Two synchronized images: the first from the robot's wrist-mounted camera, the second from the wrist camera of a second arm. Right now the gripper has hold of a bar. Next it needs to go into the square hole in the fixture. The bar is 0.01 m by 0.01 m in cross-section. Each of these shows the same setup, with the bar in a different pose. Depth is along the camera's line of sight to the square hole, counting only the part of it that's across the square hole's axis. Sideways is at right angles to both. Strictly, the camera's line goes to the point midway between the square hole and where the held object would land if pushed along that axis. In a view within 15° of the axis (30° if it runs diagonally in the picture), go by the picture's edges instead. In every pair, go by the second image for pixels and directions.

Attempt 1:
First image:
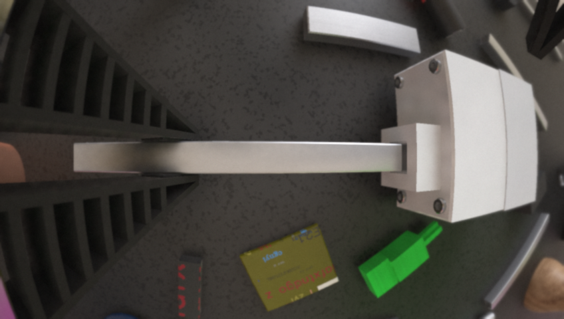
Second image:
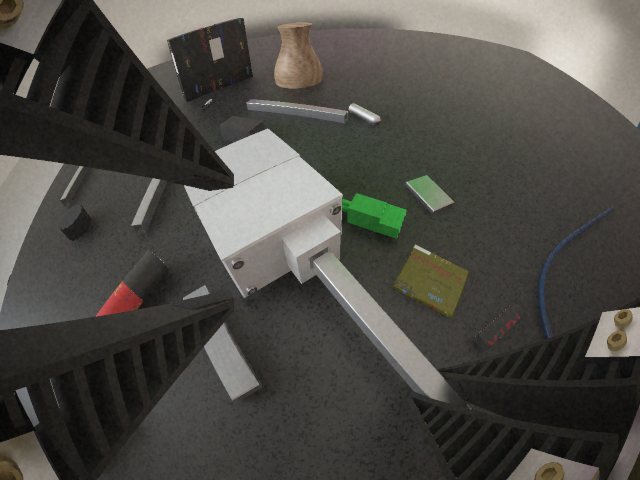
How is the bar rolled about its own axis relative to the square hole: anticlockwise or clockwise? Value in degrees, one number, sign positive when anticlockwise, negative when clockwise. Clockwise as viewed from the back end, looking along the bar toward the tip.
0

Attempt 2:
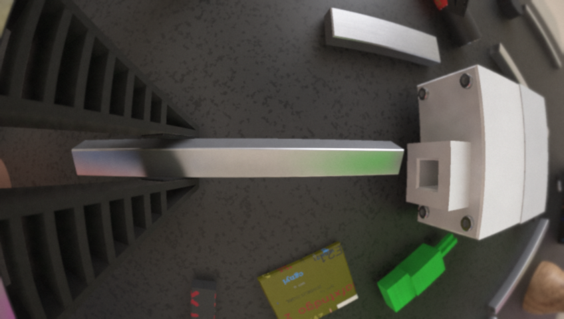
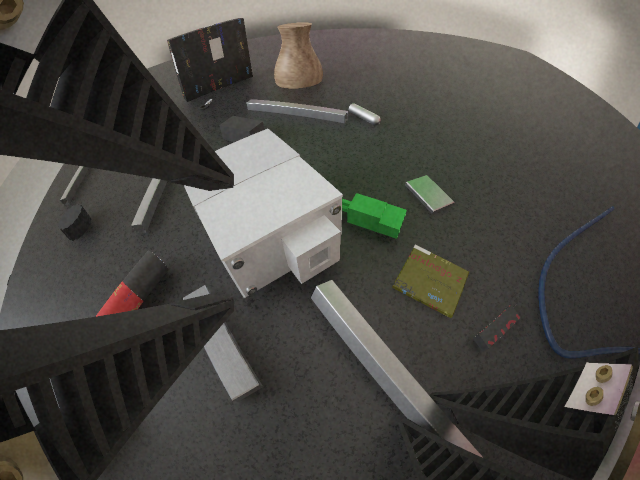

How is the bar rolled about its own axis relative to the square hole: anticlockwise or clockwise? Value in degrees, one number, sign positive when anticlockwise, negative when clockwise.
-22

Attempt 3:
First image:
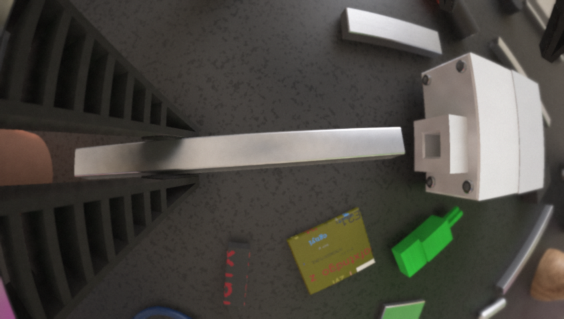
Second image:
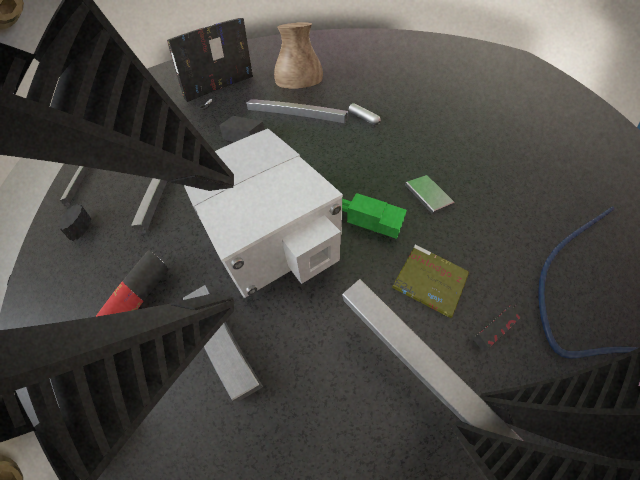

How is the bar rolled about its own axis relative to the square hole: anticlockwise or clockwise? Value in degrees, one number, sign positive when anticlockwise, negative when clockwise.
10

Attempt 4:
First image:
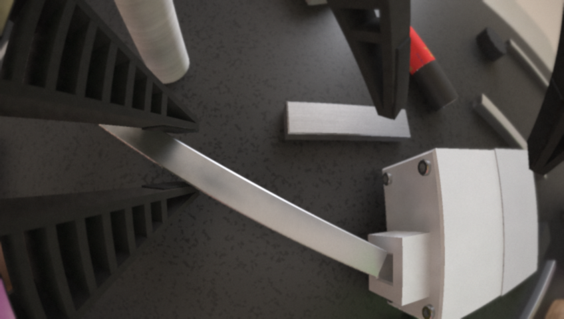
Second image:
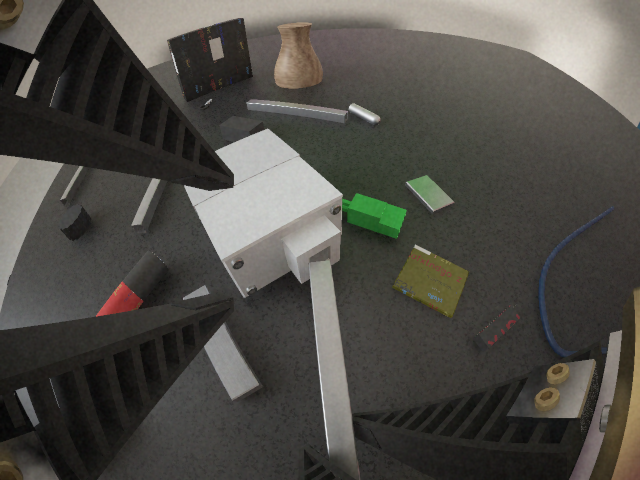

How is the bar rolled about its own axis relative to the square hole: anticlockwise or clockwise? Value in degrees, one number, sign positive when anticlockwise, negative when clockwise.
0

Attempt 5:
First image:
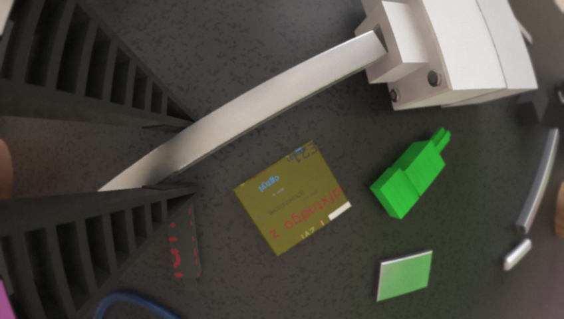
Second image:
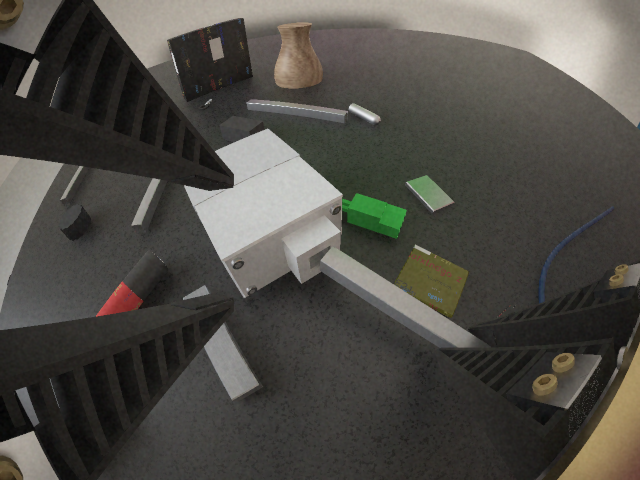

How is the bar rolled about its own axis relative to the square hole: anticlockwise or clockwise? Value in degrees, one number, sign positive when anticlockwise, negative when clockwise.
-2
